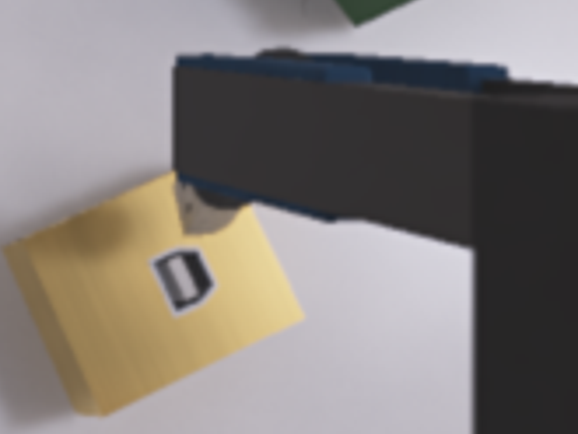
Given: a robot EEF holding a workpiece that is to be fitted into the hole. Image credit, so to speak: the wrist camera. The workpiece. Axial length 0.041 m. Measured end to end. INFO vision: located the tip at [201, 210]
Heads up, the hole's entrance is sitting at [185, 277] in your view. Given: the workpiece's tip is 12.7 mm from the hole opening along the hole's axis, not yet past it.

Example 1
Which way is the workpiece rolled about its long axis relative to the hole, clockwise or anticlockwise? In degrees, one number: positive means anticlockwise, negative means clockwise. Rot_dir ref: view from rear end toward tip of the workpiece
-21

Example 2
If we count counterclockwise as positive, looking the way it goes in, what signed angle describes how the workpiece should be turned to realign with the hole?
21°

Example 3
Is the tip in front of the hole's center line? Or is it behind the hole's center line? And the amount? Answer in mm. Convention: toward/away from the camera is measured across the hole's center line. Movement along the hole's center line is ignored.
0 mm

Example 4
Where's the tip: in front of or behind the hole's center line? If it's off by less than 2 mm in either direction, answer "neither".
neither

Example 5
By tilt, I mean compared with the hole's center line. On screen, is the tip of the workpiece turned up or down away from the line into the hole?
down
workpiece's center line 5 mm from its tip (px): [210, 197]
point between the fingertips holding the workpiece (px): [255, 115]
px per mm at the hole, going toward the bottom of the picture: 6.7
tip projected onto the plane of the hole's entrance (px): [169, 219]
